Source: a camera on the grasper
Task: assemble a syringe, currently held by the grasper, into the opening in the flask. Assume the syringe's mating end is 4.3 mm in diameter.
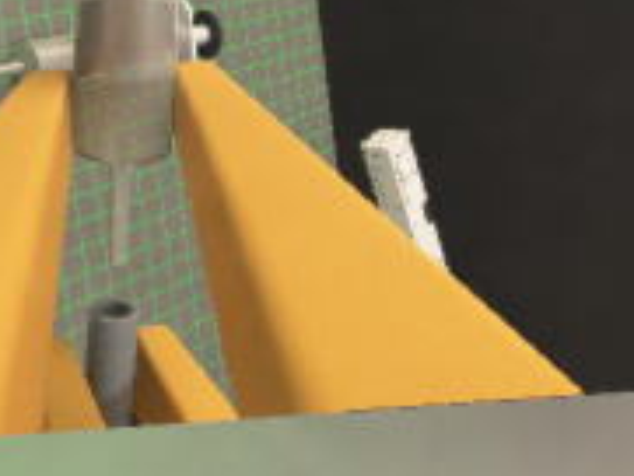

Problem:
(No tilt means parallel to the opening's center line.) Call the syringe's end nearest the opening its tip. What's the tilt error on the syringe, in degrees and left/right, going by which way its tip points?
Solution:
2° right
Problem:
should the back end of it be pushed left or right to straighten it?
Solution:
right
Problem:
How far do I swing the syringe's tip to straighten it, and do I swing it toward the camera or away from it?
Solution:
6°, toward the camera
